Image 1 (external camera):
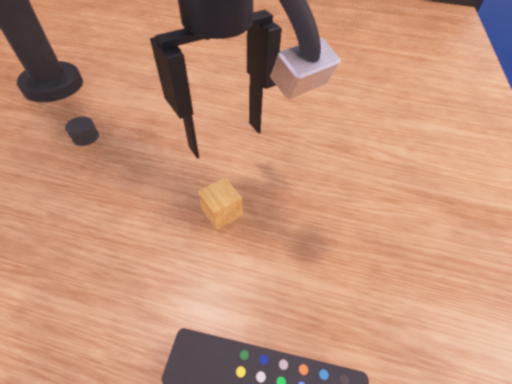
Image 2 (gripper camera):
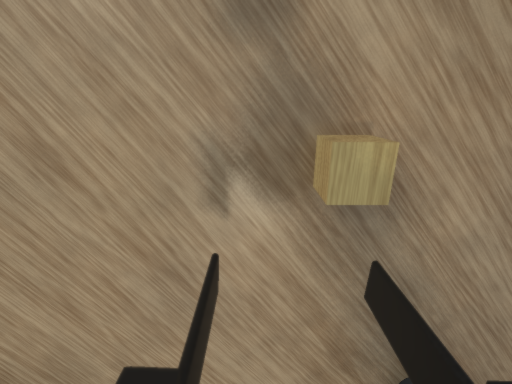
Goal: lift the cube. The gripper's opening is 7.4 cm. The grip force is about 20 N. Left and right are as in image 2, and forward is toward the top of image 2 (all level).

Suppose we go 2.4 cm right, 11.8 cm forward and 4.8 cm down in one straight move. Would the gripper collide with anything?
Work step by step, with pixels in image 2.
Path of the gripper's tip: [293, 275] to [336, 31]
Height above the table: 5.8 cm to 1.0 cm
After 6.5 cm, a finger hits the cube at [385, 172].
Answer: Yes
